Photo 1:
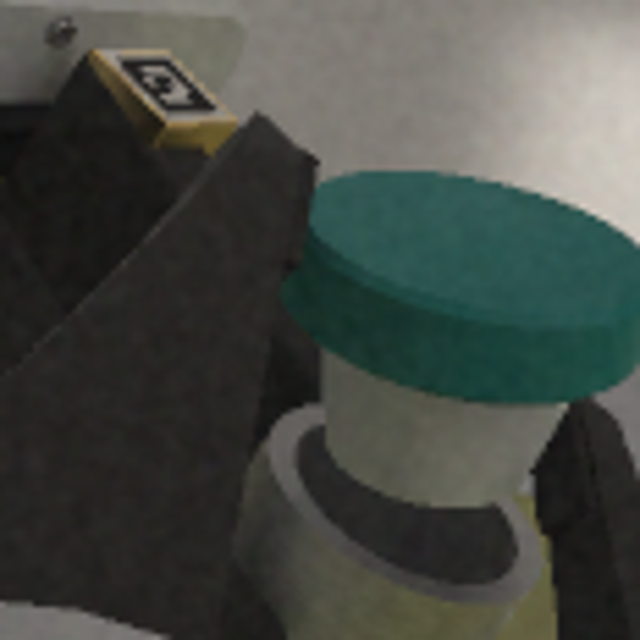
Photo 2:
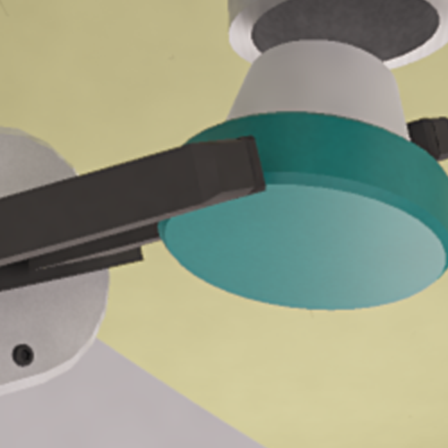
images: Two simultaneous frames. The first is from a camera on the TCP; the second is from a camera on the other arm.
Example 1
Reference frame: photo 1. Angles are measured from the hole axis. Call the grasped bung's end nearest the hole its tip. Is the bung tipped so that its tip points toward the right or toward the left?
Its tip points toward the right.

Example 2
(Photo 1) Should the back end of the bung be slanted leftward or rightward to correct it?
It should be slanted rightward.

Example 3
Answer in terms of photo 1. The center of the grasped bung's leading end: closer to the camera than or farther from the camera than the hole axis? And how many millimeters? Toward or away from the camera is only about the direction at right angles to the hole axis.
3.9 mm closer

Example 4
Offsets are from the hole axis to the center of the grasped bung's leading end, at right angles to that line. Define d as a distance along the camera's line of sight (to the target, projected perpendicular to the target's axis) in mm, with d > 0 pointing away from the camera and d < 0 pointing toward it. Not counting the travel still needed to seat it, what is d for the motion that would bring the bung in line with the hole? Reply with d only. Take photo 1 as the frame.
3.9
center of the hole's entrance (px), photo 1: (407, 500)
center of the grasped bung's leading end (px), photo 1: (426, 454)
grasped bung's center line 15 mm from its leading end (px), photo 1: (456, 331)
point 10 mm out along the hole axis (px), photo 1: (453, 434)
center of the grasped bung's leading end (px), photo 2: (321, 87)
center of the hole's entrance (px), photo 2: (345, 31)
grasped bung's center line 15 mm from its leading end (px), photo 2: (312, 180)
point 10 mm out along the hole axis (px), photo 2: (352, 96)
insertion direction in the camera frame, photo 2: [-0.08, -0.94, 0.34]
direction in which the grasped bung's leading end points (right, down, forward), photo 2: [0.08, -0.82, 0.56]
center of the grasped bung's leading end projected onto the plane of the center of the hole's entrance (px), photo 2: (317, 34)
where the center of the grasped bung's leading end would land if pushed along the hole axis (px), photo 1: (388, 509)

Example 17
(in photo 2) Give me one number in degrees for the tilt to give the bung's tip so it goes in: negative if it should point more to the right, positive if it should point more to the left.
+9°

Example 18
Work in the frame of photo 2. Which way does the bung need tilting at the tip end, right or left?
Left
